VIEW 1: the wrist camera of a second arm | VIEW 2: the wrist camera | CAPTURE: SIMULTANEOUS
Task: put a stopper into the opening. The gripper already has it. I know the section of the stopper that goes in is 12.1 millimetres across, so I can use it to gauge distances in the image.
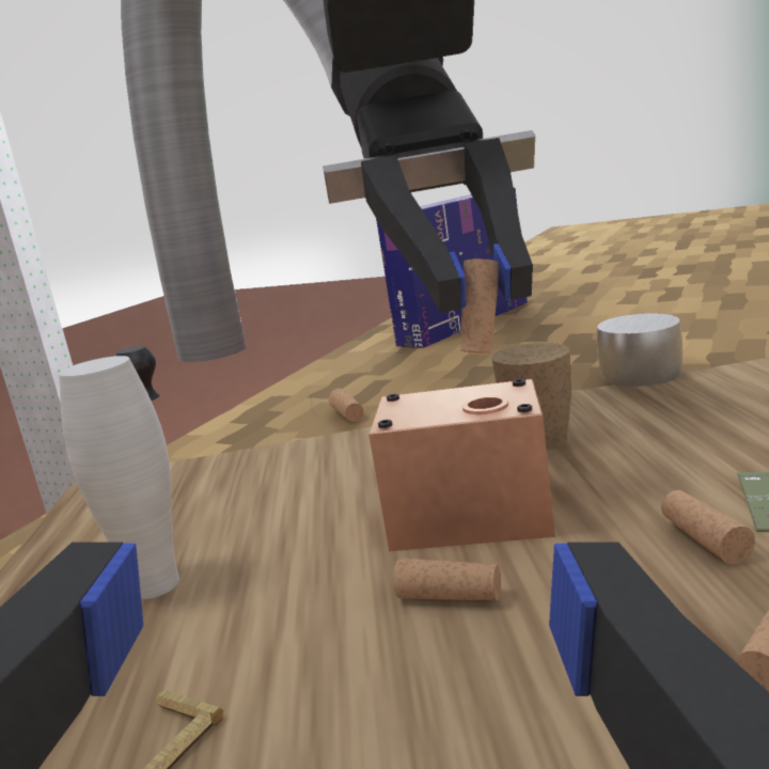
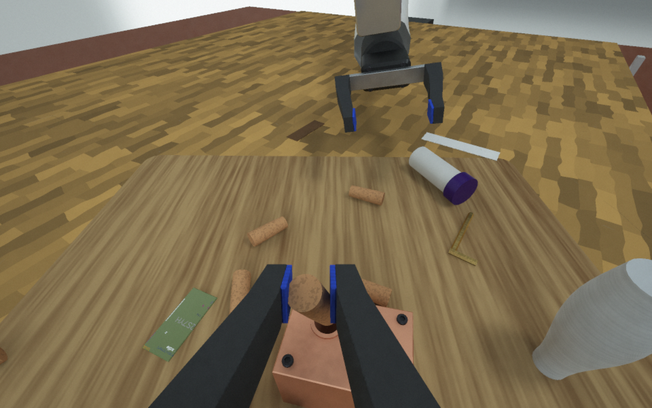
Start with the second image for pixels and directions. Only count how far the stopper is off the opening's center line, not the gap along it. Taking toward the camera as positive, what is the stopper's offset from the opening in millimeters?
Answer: 5 mm

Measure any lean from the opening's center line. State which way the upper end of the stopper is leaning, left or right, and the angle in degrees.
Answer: Left, 14 degrees

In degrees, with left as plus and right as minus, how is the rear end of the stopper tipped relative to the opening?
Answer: +14°

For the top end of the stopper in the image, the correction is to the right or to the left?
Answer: right

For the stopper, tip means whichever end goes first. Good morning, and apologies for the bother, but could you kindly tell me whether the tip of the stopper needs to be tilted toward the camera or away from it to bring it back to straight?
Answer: Toward
